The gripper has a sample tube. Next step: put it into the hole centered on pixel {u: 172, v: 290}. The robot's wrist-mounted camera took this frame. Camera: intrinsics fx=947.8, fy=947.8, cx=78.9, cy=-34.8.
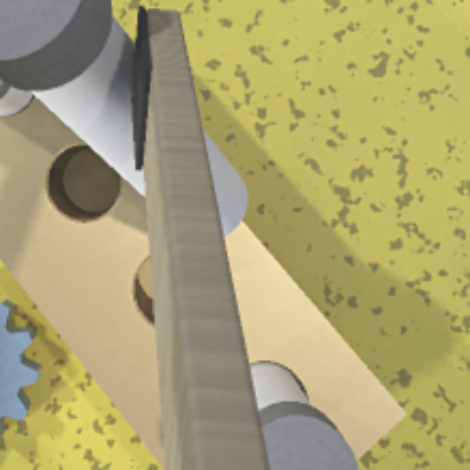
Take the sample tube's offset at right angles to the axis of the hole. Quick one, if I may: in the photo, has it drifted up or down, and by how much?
Up, 17.8 mm

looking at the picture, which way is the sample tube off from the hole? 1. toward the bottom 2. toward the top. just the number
2

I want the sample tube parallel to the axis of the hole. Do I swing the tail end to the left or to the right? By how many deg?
Right, 19°

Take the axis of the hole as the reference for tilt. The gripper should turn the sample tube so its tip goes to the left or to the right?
So the tip goes to the left.

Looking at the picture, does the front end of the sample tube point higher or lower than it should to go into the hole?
lower

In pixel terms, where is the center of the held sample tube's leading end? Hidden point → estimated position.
(210, 202)

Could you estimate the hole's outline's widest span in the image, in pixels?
80 px

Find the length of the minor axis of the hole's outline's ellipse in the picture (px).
75 px

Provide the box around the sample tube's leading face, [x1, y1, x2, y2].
[175, 168, 245, 238]

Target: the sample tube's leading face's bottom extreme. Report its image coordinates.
(207, 238)

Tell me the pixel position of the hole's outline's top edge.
(172, 250)

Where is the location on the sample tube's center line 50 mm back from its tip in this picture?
(107, 91)

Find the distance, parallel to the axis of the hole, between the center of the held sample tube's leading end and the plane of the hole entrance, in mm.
Can't tell exactly when looking along the axis: probably 9 to 30 mm. A side view would settle it.

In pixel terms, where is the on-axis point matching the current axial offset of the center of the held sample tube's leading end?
(175, 305)

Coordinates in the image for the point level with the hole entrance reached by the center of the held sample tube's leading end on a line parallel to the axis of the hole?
(204, 198)
